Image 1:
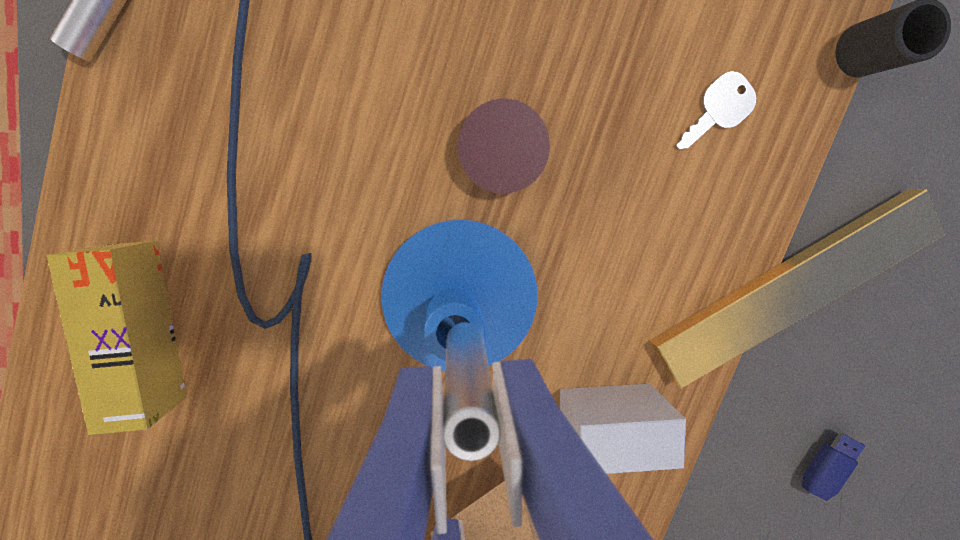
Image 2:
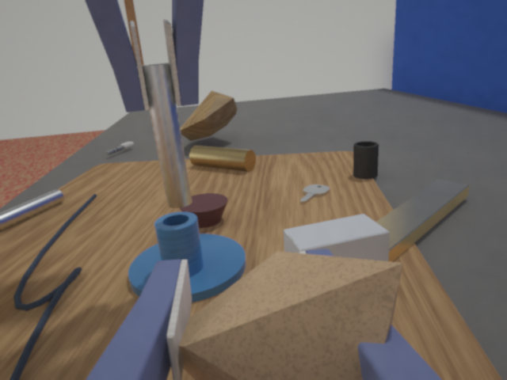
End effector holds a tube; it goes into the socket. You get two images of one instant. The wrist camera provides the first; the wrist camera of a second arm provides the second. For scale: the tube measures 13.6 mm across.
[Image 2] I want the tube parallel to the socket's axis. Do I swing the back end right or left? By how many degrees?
1 deg right

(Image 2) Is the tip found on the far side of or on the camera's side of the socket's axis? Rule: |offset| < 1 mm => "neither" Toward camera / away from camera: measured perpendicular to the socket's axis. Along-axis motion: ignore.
neither
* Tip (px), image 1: [464, 339]
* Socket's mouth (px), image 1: [454, 333]
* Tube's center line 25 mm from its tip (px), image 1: [466, 363]
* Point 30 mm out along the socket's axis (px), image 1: [456, 359]
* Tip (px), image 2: [179, 203]
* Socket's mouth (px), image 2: [175, 220]
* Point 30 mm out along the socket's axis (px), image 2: [167, 169]
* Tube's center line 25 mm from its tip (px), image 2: [172, 159]
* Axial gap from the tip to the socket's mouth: 9.6 mm
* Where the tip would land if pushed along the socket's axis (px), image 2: [182, 218]
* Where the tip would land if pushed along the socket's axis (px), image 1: [463, 332]
